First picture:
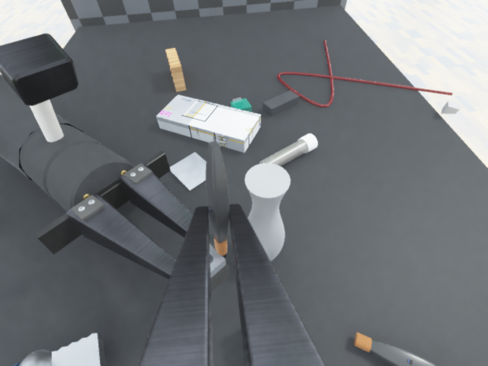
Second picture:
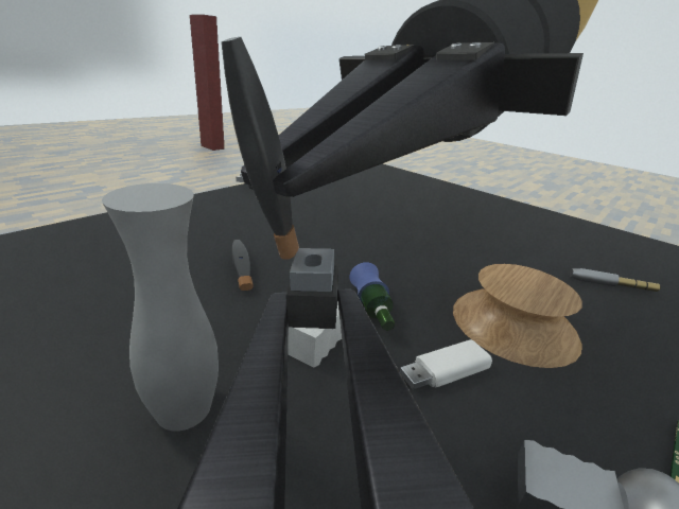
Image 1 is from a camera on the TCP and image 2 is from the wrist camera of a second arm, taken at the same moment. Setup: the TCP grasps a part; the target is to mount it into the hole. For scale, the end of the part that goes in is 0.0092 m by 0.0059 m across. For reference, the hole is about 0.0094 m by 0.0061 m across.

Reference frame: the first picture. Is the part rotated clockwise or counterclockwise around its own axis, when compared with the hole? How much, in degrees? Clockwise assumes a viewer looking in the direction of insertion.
16 degrees clockwise
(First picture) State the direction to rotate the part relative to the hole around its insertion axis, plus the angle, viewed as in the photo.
counterclockwise, 16°
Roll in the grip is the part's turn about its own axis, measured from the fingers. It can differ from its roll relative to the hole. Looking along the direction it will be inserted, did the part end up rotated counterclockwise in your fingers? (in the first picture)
Yes
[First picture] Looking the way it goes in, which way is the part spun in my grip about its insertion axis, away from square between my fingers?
Counterclockwise
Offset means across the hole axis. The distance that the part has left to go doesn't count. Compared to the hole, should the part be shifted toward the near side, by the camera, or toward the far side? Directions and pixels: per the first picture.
Toward the near side, 2.3 mm.
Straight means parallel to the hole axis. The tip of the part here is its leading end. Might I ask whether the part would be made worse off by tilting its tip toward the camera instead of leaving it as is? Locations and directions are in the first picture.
Yes
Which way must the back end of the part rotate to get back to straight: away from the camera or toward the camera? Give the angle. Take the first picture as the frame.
Toward the camera, 12°
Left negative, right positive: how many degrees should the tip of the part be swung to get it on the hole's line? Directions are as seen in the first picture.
2°
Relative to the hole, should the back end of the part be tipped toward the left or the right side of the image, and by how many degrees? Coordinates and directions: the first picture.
Toward the left side, 2 degrees
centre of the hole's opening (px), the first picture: (206, 256)
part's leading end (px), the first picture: (221, 249)
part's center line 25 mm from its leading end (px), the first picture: (219, 218)
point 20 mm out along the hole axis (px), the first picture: (202, 238)
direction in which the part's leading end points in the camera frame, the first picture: [0.02, 0.82, 0.57]
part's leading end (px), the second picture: (289, 252)
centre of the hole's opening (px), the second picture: (313, 259)
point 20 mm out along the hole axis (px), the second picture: (311, 207)
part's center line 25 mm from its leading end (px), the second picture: (273, 192)
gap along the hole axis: 1.0 mm
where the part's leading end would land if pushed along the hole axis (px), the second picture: (289, 254)
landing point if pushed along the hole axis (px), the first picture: (221, 250)
